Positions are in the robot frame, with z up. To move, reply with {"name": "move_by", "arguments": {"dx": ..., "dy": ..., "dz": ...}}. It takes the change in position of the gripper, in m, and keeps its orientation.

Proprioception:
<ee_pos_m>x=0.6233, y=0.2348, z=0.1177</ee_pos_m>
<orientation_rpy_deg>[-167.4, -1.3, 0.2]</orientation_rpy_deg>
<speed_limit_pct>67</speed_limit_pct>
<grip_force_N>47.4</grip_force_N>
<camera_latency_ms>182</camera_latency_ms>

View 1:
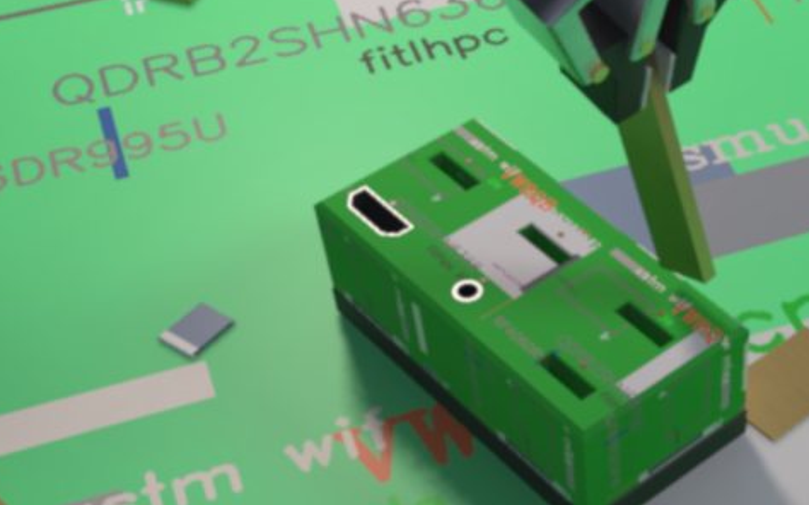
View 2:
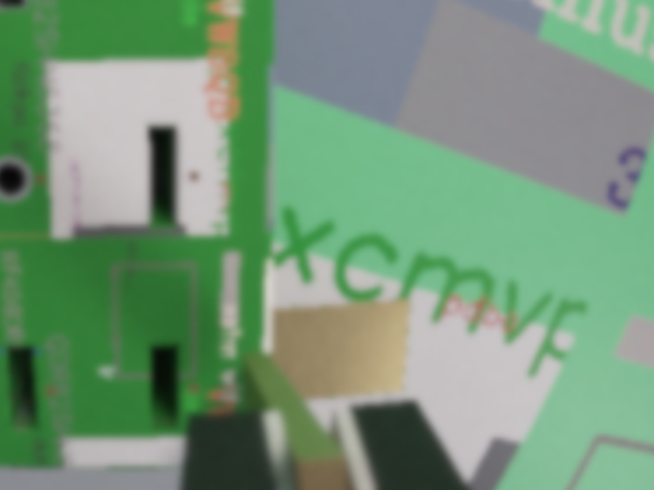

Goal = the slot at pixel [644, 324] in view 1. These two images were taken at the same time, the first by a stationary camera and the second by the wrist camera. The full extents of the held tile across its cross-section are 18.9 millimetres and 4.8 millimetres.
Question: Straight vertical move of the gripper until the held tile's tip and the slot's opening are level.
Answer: {"name": "move_by", "arguments": {"dx": 0.0000, "dy": 0.0000, "dz": -0.0084}}
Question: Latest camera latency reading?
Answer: 182 ms
